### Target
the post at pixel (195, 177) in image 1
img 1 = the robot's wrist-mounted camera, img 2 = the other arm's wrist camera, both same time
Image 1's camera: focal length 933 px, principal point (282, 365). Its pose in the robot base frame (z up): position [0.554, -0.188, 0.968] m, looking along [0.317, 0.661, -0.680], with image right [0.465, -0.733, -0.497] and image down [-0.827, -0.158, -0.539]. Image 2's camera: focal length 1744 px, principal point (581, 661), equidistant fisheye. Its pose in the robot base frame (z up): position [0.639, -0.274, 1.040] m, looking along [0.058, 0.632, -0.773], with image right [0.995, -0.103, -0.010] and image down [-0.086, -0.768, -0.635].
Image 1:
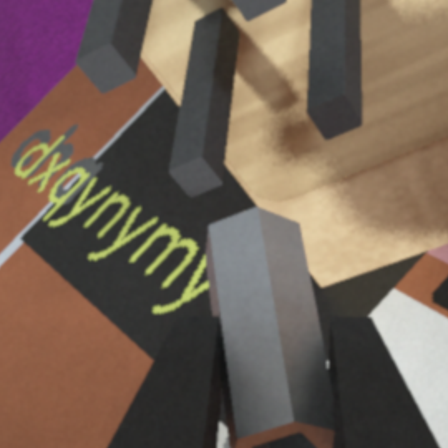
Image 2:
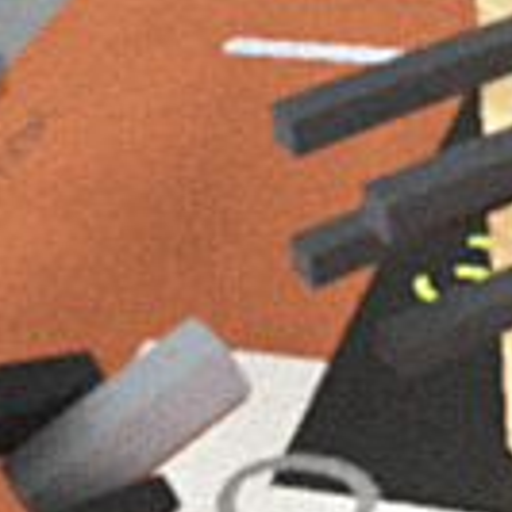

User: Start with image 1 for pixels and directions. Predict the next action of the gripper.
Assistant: Tilt the gripped part's tail end 11° to the left and 5° nearer to the camera, pivoting on its leading end. Roll it 7° anticlockwise, as seen from its tail end. Move the gripped part 9.2 mm to the left and 6.8 mm further from the camera. Then guide it straight on.
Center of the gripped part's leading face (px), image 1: (251, 239)
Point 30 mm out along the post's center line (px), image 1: (174, 324)
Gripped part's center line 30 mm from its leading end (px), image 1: (282, 428)
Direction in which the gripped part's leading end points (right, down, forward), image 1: [-0.14, -0.85, 0.50]
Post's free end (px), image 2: (301, 263)
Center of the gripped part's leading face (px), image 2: (222, 358)
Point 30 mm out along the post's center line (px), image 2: (110, 347)
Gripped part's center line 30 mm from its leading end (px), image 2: (44, 494)
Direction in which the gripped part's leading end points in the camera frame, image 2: [0.73, -0.63, 0.26]
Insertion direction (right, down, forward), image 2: [0.81, -0.45, 0.36]
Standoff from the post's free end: 18.5 mm
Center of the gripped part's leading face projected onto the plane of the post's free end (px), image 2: (341, 304)
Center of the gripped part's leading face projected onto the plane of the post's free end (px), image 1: (258, 152)
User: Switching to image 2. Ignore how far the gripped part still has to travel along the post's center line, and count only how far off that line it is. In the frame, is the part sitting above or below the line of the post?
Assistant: Below
